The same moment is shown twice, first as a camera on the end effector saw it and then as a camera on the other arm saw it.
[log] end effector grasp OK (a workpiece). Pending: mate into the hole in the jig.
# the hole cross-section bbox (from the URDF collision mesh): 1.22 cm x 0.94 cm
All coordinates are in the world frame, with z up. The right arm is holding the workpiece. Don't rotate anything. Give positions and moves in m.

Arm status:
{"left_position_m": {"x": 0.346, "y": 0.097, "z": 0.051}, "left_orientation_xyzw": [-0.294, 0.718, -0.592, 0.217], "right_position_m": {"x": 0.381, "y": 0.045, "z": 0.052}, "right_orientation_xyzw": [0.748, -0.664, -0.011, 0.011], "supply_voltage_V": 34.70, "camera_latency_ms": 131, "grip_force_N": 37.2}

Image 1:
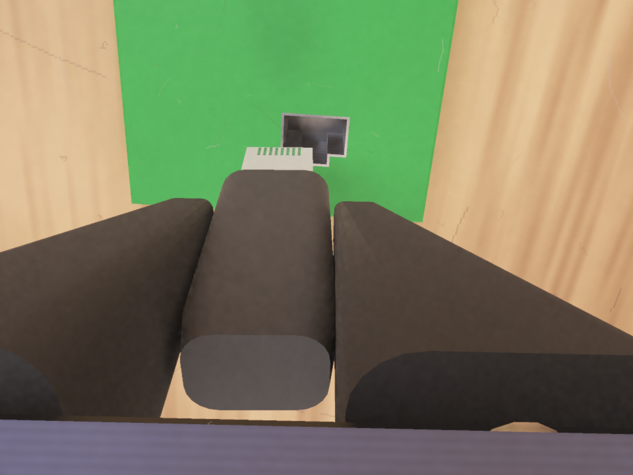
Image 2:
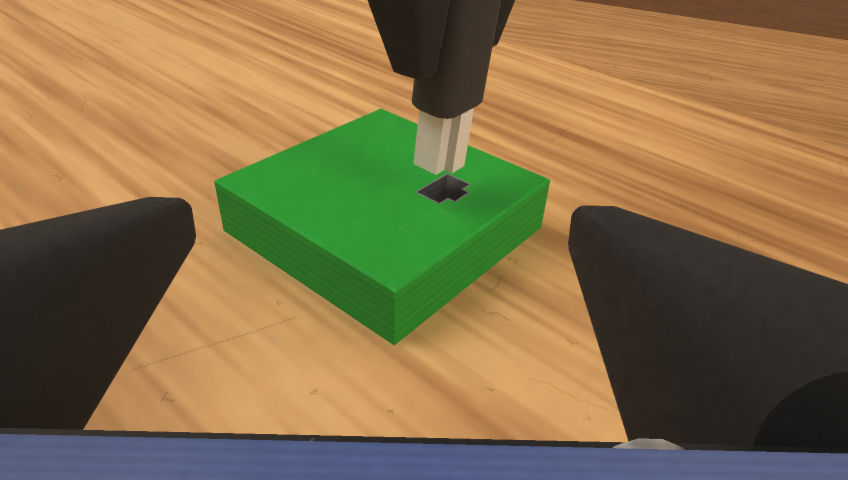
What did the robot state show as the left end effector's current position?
{"x": 0.346, "y": 0.097, "z": 0.051}
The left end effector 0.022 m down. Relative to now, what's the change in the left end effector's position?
{"x": 0.000, "y": 0.000, "z": -0.022}
